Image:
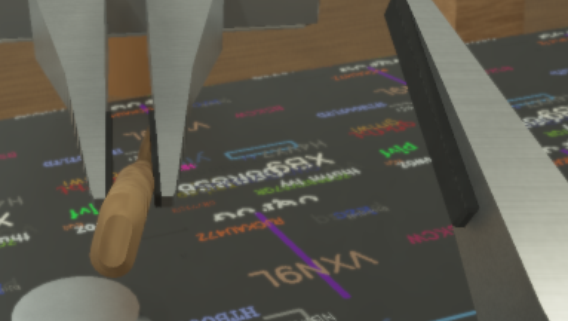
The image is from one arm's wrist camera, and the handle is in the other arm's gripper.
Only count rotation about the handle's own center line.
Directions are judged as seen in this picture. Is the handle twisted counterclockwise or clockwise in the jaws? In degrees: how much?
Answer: 17 deg clockwise
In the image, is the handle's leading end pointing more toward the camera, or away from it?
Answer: Toward
